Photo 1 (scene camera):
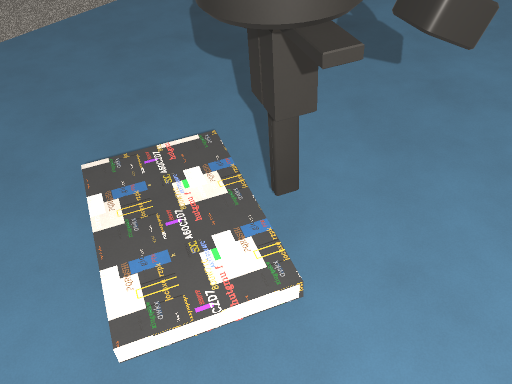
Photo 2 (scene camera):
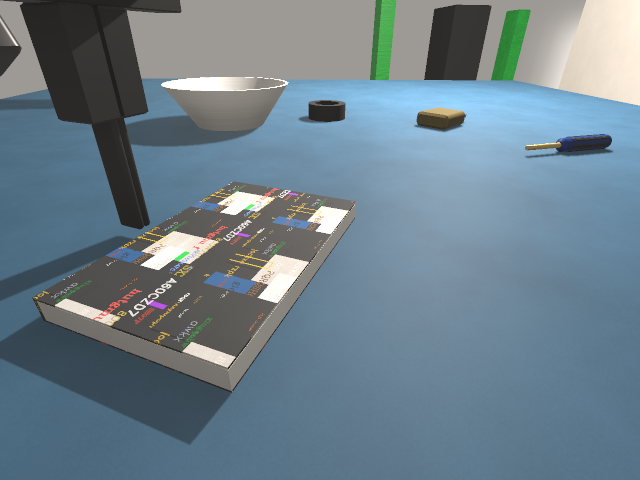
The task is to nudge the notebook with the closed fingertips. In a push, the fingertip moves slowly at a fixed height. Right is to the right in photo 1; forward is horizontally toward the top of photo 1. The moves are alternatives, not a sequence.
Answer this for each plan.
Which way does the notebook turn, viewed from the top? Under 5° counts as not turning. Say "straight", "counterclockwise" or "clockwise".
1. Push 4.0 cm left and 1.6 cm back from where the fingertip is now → straight
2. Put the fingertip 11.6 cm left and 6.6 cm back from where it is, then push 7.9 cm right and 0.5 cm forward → counterclockwise
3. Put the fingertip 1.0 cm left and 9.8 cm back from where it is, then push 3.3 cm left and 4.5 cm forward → straight
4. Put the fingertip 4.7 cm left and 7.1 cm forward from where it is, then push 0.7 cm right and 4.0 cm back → clockwise
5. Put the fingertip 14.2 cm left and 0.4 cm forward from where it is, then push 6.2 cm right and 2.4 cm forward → clockwise
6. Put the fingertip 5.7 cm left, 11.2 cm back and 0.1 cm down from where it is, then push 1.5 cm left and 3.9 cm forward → clockwise
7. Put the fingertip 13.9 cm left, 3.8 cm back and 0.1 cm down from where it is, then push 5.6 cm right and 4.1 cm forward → clockwise
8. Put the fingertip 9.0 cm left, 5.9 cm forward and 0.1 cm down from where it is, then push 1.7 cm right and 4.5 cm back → straight
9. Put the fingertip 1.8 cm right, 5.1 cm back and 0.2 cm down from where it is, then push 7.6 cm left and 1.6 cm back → clockwise
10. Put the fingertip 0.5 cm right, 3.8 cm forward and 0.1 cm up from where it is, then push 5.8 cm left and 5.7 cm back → straight
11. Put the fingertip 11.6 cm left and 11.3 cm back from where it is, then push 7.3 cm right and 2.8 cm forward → counterclockwise
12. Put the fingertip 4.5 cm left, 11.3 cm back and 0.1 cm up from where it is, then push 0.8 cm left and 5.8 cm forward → straight
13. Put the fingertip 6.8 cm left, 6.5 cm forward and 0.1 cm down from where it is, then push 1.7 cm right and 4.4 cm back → clockwise
